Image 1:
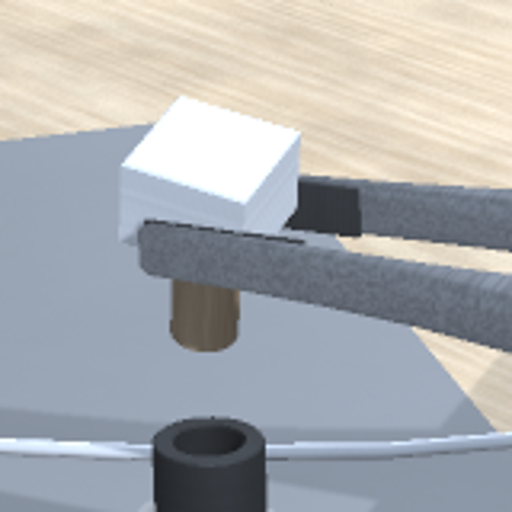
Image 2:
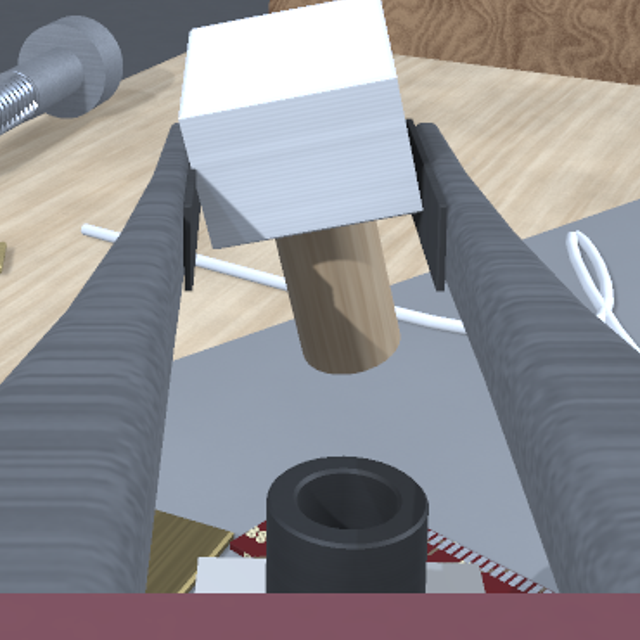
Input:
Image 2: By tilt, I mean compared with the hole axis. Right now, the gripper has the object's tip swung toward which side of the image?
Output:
Right
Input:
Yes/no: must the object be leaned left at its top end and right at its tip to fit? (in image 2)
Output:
no
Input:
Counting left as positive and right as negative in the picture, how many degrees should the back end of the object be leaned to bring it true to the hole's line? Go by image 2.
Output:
-11.8°
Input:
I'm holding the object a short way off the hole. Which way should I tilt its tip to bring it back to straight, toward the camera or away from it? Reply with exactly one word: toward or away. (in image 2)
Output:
toward
